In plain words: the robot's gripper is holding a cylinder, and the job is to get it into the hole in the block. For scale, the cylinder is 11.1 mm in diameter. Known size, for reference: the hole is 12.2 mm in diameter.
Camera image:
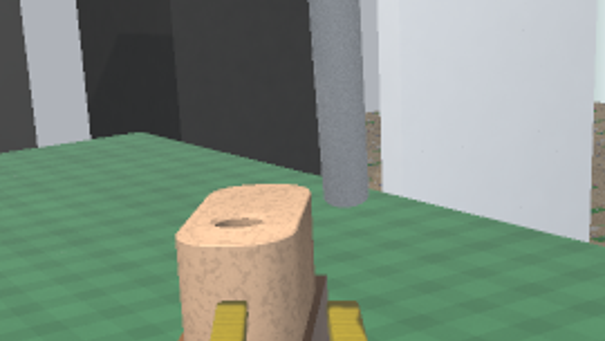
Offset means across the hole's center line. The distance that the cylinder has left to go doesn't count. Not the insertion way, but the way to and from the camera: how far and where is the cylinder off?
6.9 mm too far from the camera

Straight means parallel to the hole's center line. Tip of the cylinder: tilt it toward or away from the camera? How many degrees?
Toward, 18°

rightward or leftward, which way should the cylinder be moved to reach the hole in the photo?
leftward

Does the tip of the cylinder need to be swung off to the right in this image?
No.

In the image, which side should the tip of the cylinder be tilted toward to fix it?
Left

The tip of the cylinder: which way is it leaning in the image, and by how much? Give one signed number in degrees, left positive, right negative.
-2°
